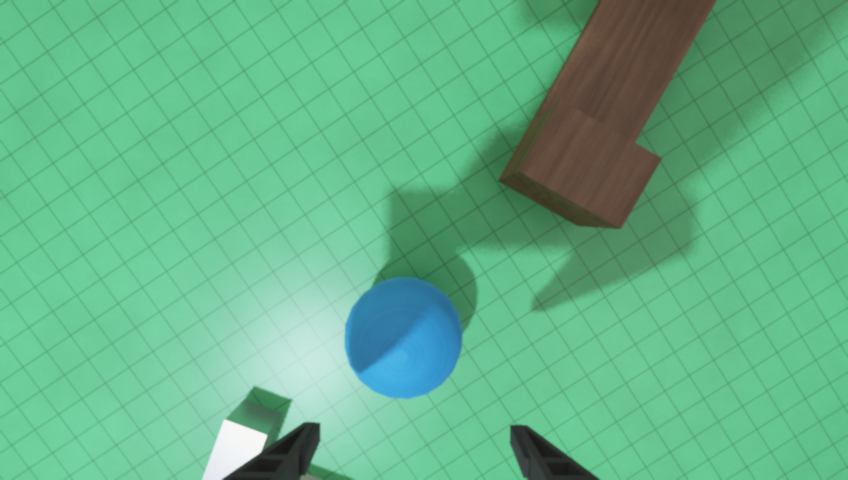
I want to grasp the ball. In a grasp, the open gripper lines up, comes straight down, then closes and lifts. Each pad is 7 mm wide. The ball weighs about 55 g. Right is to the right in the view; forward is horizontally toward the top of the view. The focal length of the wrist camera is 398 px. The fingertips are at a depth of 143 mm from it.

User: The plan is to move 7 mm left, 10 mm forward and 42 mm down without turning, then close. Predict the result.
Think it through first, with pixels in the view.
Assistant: Open fingertips: [326, 362] and [473, 364]
Their height above the table: 35 mm
Way in: clear.
The fingers overlap it by 20 mm from their tips.
Width at the pads: 50 mm
Once gripped, the pads press on it about 20° from head-on.
Weight: about 55 g
Center of mass: [403, 335], 11 mm horizontally from the middle of where it's gripped
The pads can hold that.
Answer: It's held firmly, and lifts cleanly.

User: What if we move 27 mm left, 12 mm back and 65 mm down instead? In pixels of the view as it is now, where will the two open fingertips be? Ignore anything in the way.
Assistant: [299, 386] and [429, 388]

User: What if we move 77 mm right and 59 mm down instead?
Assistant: [500, 367] and [632, 369]

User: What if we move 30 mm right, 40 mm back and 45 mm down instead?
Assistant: [408, 459] and [549, 460]

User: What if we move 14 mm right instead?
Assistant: [359, 431] and [547, 433]

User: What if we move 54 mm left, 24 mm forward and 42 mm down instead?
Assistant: [225, 331] and [373, 333]

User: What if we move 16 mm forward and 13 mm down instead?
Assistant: [328, 374] and [502, 376]
